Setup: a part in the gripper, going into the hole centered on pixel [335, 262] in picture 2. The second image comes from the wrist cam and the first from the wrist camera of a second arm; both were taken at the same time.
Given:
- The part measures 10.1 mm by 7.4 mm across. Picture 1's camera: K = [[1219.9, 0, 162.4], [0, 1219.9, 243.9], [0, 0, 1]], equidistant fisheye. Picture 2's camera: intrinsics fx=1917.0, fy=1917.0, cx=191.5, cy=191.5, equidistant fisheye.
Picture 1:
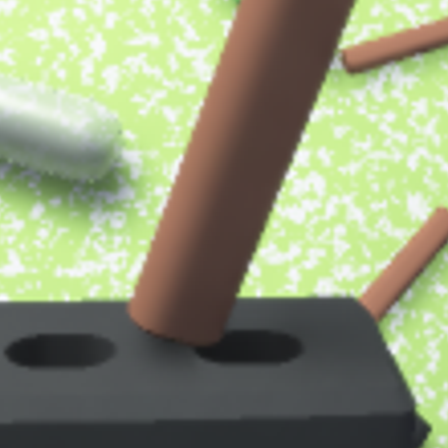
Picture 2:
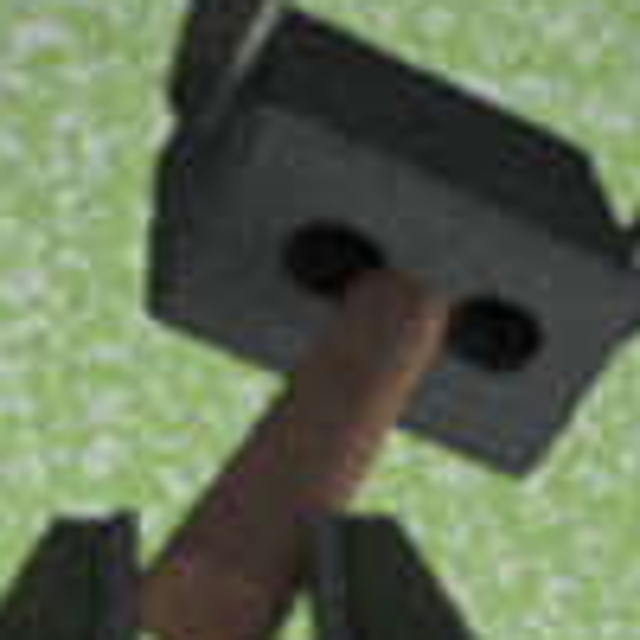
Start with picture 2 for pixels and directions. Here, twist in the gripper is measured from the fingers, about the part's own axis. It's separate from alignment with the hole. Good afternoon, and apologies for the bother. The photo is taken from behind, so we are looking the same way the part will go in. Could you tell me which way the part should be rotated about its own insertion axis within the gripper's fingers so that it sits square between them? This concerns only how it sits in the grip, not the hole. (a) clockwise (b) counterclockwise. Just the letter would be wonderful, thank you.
b

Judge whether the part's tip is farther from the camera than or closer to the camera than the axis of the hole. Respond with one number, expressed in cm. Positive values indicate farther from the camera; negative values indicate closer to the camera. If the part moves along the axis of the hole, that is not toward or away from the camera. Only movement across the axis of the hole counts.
0.5

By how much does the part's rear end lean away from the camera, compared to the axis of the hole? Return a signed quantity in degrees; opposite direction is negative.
-16

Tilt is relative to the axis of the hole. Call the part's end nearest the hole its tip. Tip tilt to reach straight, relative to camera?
16° toward the camera.

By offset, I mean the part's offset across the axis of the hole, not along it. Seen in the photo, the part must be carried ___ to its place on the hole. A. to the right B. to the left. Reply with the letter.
B

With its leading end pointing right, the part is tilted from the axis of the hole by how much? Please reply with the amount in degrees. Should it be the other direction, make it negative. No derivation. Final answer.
12

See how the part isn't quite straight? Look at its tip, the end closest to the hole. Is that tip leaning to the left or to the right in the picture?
Right
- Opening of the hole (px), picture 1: (248, 347)
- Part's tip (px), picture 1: (172, 327)
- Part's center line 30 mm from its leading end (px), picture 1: (276, 56)
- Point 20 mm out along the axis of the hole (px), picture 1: (252, 157)
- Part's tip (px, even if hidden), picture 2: (398, 307)
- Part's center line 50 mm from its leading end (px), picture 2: (303, 459)
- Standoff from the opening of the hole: 0.2 cm
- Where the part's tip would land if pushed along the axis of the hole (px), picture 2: (397, 298)
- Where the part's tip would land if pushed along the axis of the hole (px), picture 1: (172, 345)

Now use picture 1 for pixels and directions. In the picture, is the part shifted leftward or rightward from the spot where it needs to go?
It's shifted leftward.

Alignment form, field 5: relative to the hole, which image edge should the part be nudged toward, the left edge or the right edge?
Right edge
